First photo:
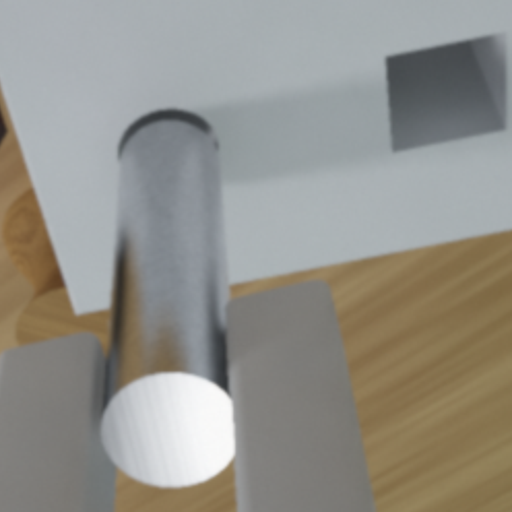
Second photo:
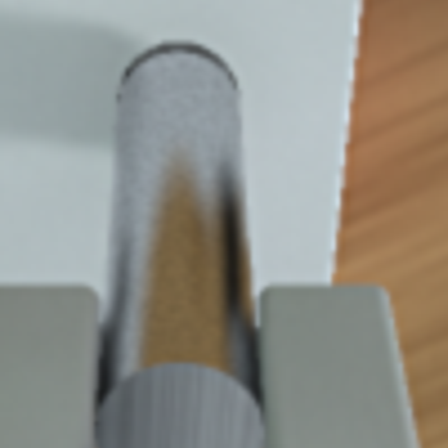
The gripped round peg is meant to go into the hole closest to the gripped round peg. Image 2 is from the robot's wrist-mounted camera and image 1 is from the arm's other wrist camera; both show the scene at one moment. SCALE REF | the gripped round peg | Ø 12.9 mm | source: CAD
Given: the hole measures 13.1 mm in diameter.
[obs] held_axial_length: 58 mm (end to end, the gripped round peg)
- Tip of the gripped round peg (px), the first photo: [170, 167]
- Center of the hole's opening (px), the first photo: [168, 150]
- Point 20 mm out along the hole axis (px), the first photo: [183, 254]
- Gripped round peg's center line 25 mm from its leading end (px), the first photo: [170, 262]
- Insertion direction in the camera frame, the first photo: [-0.10, -0.74, 0.67]
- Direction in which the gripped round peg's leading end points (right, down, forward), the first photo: [-0.01, -0.57, 0.82]
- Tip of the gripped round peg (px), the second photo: [178, 110]
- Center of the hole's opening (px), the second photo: [178, 104]
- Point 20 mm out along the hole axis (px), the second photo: [172, 142]
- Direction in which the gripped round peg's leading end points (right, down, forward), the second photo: [-0.01, -0.57, 0.82]
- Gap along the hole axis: 3 mm
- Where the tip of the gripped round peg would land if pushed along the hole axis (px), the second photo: [179, 104]
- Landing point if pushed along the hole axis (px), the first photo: [167, 151]
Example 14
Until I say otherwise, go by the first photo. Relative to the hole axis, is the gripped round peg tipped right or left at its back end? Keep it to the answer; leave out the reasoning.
Left
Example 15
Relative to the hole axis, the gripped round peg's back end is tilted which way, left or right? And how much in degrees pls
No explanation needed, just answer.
3 degrees left
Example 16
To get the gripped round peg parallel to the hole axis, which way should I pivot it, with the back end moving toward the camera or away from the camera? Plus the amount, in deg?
14 degrees away
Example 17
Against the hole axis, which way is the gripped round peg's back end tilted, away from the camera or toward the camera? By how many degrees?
14 degrees toward
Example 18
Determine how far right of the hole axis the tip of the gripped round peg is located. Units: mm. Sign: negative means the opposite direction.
0
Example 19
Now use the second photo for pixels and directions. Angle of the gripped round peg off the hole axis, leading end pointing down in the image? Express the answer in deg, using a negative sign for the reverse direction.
-14
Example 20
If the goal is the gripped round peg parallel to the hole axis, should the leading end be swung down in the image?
Yes
